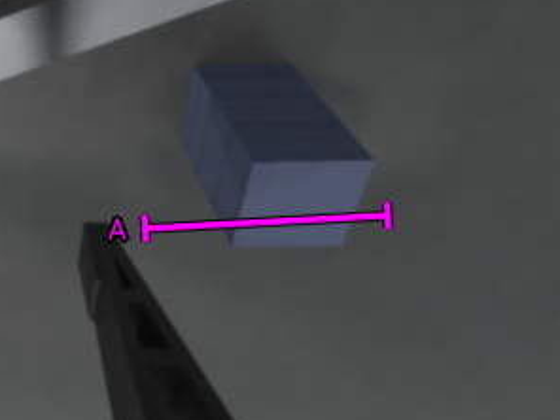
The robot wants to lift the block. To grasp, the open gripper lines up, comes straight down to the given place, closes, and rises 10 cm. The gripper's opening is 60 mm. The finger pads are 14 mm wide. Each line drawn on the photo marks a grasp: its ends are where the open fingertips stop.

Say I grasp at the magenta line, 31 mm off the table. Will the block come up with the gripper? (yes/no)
yes
